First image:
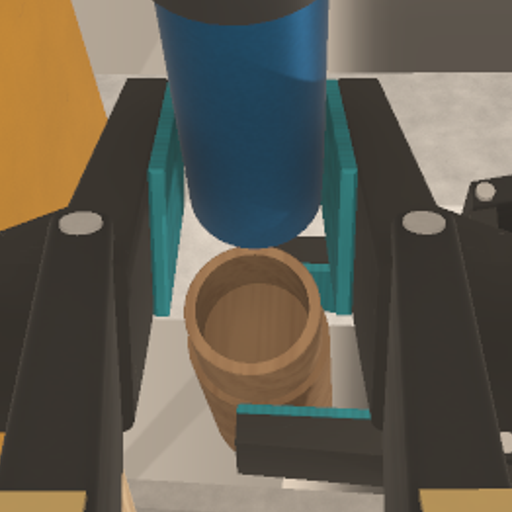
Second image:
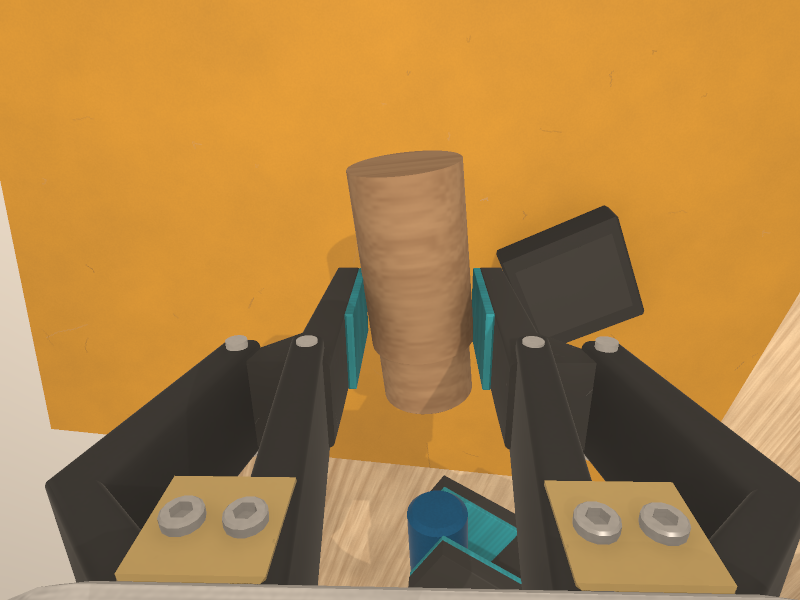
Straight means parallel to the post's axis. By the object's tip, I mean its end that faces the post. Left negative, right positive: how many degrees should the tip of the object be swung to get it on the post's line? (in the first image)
2°
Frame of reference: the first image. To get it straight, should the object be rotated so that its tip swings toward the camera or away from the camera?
Away from the camera
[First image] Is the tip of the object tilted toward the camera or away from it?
toward
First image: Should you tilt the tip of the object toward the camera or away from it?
away
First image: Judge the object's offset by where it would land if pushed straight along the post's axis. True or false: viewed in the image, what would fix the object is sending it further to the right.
True
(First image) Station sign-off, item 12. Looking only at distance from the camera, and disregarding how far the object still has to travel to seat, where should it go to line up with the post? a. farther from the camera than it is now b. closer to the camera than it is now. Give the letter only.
b
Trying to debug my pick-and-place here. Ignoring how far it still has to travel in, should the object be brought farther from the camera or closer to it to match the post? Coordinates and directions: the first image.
Closer
